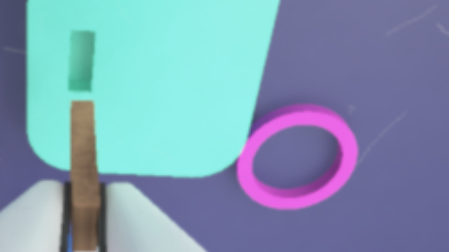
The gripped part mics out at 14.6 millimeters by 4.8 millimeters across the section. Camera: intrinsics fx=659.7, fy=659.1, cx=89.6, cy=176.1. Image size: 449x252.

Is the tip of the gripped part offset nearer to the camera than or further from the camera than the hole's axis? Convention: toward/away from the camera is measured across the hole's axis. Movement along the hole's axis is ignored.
Further
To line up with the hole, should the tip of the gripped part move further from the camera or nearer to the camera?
Nearer
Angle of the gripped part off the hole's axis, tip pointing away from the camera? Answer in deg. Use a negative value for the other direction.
-12
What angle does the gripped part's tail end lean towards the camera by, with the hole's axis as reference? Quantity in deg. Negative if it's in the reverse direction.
-12
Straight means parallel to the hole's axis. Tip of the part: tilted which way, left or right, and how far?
2° to the left
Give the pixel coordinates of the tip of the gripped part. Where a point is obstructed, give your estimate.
[81, 124]
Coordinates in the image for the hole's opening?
[81, 62]
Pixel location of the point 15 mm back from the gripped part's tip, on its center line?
[83, 177]
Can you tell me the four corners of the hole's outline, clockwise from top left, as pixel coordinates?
[70, 29], [96, 31], [91, 92], [67, 91]
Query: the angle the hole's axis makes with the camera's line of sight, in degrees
26 degrees
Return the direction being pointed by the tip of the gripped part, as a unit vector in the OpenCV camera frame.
[-0.03, -0.74, 0.68]
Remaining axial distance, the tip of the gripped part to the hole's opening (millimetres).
19.7 mm
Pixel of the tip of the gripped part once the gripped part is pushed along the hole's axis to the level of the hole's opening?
[82, 81]
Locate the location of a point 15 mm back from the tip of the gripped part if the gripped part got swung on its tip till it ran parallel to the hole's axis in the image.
[80, 165]
